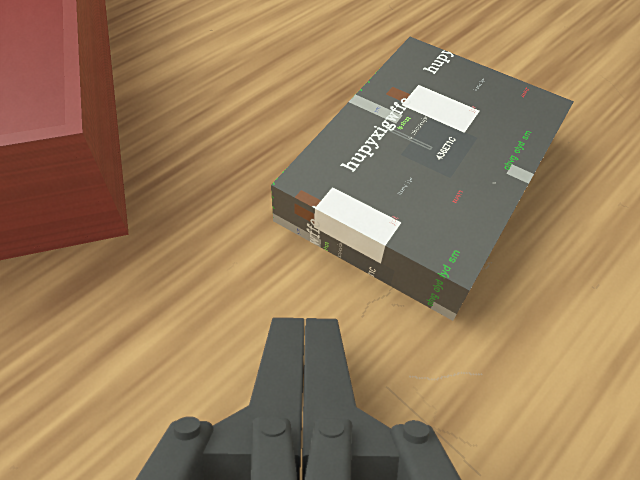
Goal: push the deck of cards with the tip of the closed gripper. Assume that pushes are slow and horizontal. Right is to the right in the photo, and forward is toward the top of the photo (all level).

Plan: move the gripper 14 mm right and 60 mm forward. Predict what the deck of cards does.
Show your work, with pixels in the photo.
The push goes from [304, 338] to [348, 171].
In the photo, it goes mostly up.
The center of mass is at [428, 159].
The push's line passes left of the center of mass.
Pushing up, left of the center of mass, turns it clockwise.
Answer: It slides, and turns clockwise by about 20° (seen from above).
